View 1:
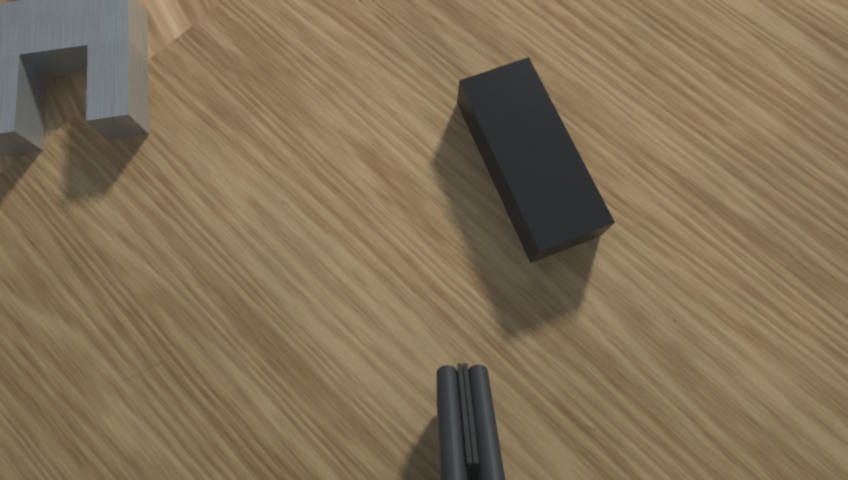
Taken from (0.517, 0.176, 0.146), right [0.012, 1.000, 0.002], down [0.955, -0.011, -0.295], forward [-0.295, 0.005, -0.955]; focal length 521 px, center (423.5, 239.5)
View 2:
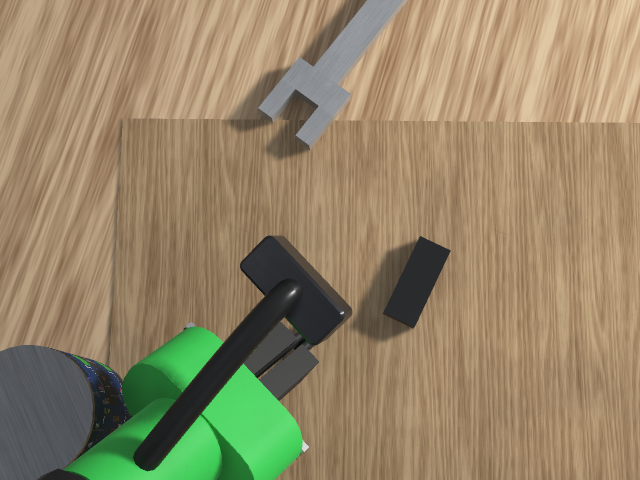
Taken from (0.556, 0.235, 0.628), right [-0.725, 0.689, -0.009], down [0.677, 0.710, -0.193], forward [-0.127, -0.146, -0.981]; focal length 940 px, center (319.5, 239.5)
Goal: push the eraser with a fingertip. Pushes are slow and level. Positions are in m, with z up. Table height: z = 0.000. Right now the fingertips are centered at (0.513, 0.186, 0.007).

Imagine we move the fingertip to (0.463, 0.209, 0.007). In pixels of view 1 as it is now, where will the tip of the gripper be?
(537, 201)

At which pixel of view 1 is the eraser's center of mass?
(529, 158)

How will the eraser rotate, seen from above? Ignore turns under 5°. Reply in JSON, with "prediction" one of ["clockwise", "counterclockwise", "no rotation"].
{"prediction": "counterclockwise"}

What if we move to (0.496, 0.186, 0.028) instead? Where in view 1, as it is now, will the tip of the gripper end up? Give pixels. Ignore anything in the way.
(465, 301)

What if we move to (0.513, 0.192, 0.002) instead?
(484, 384)

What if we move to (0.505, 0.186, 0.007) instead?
(460, 350)

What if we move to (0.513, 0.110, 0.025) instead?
(128, 385)

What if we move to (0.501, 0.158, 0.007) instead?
(356, 335)
